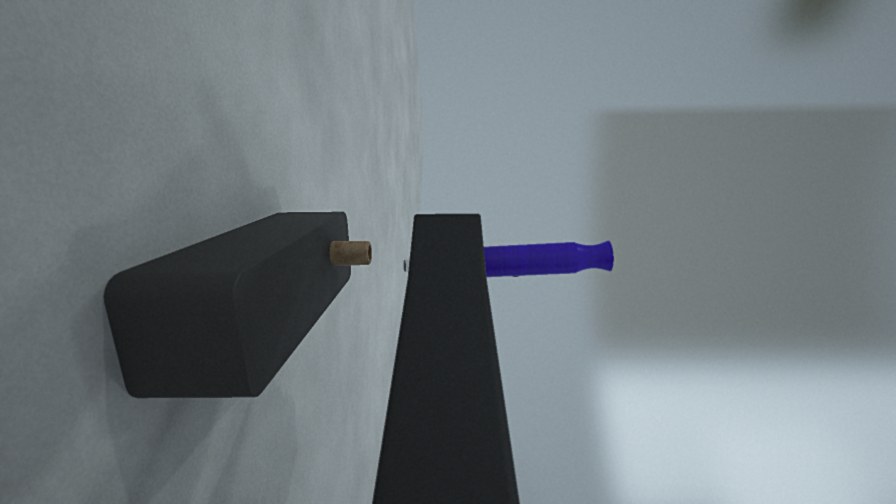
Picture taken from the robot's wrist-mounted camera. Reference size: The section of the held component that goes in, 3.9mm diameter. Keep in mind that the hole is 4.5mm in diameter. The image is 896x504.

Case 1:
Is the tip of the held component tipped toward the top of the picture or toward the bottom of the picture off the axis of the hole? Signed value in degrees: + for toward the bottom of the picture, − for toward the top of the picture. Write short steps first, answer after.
Tip at (404, 265)
50 mm back along its center line: (573, 257)
If it were straight, that would be at (569, 264)
The difference has a component of 6.7 px toward the top of the picture
At about 3.37 px/mm, that's 6.7 / 3.37 = 2.0 mm
Its back end leans asin(2.0 / 50) = 2° that way, so its tip points toward the bottom of the picture
=> 2
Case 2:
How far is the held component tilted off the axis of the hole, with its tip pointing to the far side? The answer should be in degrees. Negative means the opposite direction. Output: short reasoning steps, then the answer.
If it were straight, the held component would be seen about 83° from end-on
It's seen about 77° from end-on
Its back end leans 83 - 77 = 6° to the near side, so its tip points to the far side
=> 6
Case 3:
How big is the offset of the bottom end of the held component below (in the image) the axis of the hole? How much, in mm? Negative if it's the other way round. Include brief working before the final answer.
Tip at (404, 265), hole at (369, 252)
Gap along the axis ≈ 9.6 mm
Pushed straight in, it lands at (373, 266)
Its miss has a component of 13.2 px toward the bottom of the picture
Scale that way ≈ 3.35 px/mm
Offset = 13.2 / 3.35 = 3.9 mm
=> 3.9
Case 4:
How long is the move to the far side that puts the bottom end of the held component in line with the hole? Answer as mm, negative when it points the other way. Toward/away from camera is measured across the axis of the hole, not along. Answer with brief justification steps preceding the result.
Tip at (404, 265), hole at (369, 252)
Gap along the axis ≈ 9.6 mm
Pushed straight in, it lands at (373, 266)
Its miss has a component of 3.2 px to the far side
Scale that way ≈ 0.69 px/mm
Offset = 3.2 / 0.69 = 4.6 mm
=> -4.6
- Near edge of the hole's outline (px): (368, 252)
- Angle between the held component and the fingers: 88°
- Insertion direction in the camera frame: [-1.00, 0.01, 0.01]
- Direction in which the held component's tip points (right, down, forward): [-0.99, 0.05, 0.11]
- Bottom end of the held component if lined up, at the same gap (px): (402, 252)
